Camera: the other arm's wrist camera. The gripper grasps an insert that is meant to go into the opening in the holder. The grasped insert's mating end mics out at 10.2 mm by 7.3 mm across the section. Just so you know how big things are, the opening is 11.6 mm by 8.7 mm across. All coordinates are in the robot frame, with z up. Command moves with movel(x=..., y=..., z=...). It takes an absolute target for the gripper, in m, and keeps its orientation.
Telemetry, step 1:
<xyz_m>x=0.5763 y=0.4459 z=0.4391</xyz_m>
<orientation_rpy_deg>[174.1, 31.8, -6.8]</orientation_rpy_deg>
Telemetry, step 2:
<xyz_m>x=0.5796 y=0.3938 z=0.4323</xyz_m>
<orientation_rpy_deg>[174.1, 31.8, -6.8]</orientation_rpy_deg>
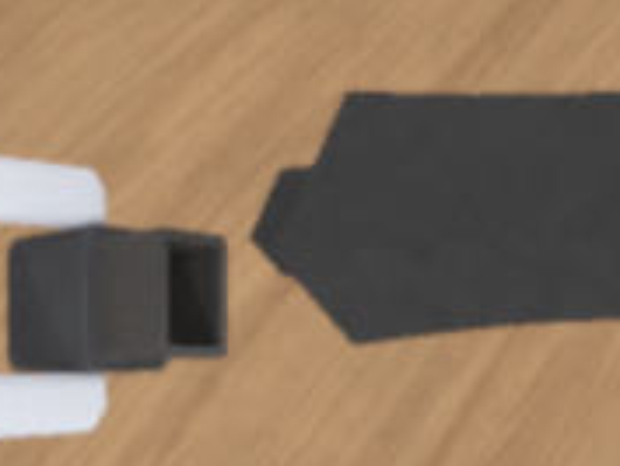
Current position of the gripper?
x=0.5796 y=0.3938 z=0.4323

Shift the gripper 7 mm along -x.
movel(x=0.5726, y=0.3938, z=0.4323)
